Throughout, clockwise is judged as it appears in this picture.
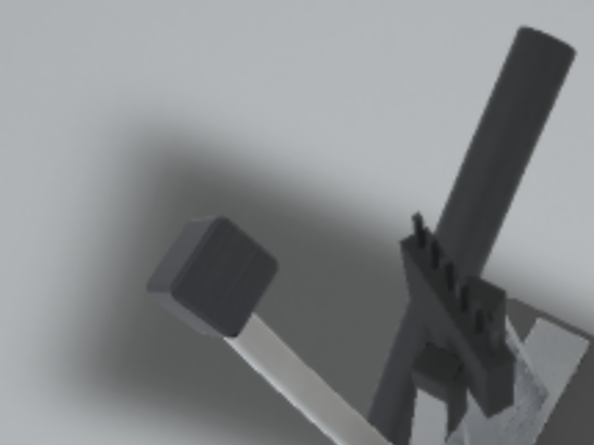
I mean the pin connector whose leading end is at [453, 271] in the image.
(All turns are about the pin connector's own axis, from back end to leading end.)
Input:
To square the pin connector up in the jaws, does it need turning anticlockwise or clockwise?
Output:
anticlockwise
